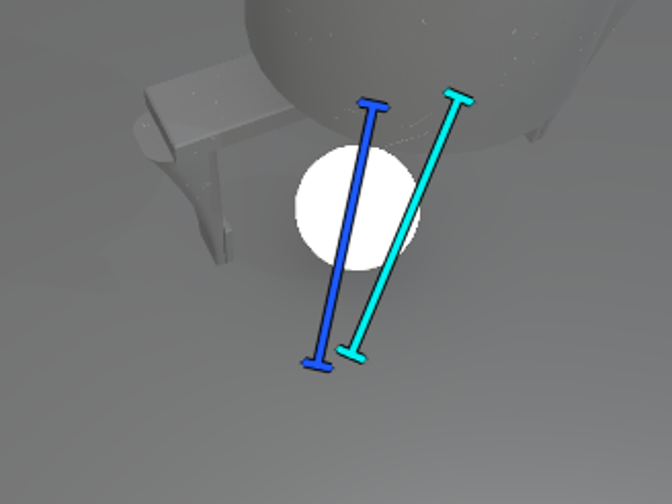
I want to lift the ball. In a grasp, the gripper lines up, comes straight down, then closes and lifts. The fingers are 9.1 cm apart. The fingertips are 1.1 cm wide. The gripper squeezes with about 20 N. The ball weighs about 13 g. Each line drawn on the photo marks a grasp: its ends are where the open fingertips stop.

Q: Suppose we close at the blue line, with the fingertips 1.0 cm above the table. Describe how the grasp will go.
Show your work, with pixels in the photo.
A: Open fingertips: (317, 365) and (373, 105)
Way in: clear.
The fingers overlap it by 2.5 cm from their tips.
Width at the pads: 3.4 cm
Once gripped, the pads press on it head-on.
Weight: about 13 g
Center of mass: (357, 208), 0.2 cm horizontally from the middle of where it's gripped
The pads can hold that.
Answer: It's held firmly, and lifts cleanly.
